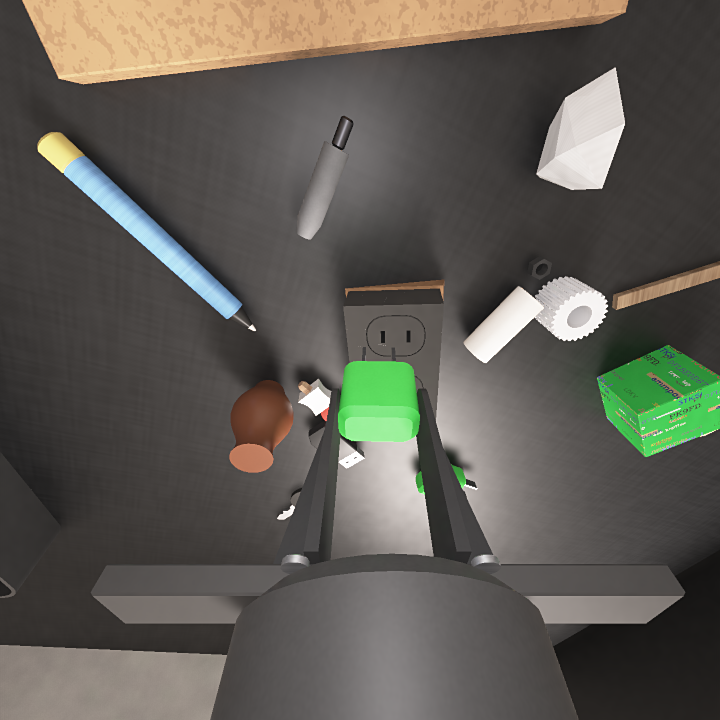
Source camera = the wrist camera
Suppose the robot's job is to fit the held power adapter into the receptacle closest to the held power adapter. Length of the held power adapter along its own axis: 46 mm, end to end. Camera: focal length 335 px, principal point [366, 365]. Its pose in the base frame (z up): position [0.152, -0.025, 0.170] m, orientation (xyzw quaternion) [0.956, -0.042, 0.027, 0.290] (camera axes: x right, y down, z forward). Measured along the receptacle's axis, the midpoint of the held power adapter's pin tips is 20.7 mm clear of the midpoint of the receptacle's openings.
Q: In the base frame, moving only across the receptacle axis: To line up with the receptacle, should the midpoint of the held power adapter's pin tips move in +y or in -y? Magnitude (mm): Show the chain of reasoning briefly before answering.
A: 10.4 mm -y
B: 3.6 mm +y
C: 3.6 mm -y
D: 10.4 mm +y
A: Move right ≈ 7.4 mm, along [0.98, -0.09, 0.16]
Move away from the camera ≈ 2.9 mm, along [-0.09, -1.00, -0.01]
y: 7.4 × -0.09 + 2.9 × -1.0 = -3.6 mm
=> C
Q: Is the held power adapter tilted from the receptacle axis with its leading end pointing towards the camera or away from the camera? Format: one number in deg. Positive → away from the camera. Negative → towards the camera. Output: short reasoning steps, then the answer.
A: If it were straight, the held power adapter would be seen about 32° from end-on
It's seen about 35° from end-on
Its tail end leans 35 - 32 = 3° away from the camera, so its leading end points towards the camera
=> -3
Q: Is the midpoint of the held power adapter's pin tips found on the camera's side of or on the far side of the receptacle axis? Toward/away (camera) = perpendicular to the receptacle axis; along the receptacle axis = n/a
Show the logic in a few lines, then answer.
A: Leading end at [378, 352], receptacle at [395, 336]
Gap along the axis ≈ 20.7 mm
Pushed straight in, it lands at [381, 330]
Its miss has a component of 5.2 px towards the camera
Scale that way ≈ 1.76 px/mm
Offset = 5.2 / 1.76 = 3.0 mm
=> camera's side
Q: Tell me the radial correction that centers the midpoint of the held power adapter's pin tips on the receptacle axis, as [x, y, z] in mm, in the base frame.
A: [7.1, -3.6, 1.1]
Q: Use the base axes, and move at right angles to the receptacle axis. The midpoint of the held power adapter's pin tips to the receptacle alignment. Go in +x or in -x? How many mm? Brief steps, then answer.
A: Move right ≈ 7.4 mm, along [0.98, -0.09, 0.16]
Move away from the camera ≈ 2.9 mm, along [-0.09, -1.00, -0.01]
x: 7.4 × 0.98 + 2.9 × -0.09 = 7.0 mm
=> 7.0 mm +x
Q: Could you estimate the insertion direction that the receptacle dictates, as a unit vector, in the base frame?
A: [0.16, 0.00, -0.99]
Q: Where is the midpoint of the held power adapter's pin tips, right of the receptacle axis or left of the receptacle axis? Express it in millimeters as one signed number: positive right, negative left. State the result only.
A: -7.4
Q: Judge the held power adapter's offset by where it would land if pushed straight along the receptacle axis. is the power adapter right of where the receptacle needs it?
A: no
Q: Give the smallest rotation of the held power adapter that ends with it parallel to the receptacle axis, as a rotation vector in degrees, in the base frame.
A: [-3, -3, 0]
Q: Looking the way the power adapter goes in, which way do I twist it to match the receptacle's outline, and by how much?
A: Counterclockwise, 4°
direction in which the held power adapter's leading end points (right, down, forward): [0.03, -0.60, 0.80]
